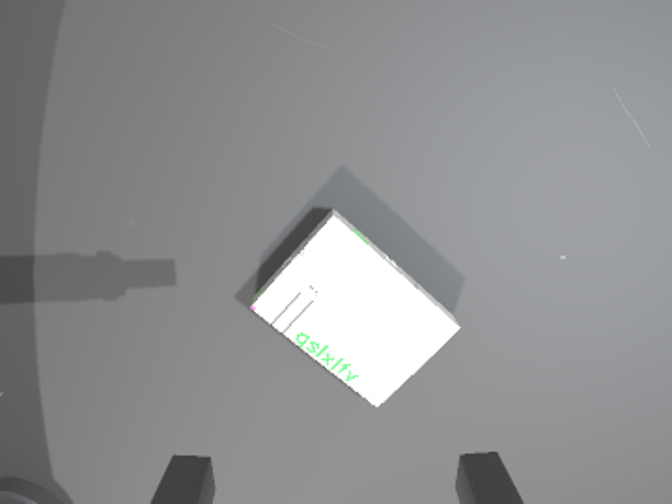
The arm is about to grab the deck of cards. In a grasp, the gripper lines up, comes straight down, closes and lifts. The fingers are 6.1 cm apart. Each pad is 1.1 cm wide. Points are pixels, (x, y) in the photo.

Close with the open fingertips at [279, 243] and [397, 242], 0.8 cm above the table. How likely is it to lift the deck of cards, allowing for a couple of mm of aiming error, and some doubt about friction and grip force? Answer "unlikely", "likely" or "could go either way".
unlikely
